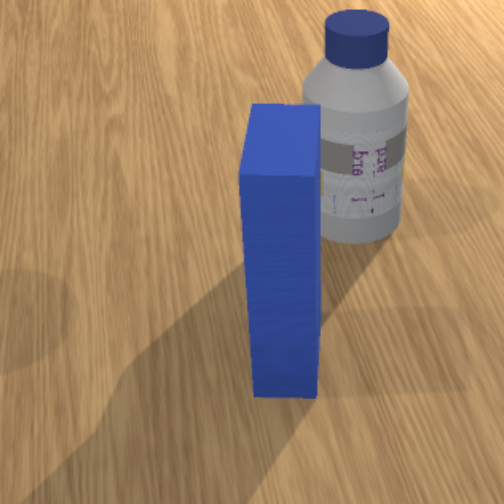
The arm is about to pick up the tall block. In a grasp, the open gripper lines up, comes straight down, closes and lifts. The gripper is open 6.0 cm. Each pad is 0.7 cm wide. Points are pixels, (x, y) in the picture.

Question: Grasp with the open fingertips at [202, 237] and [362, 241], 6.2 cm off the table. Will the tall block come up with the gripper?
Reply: Yes.
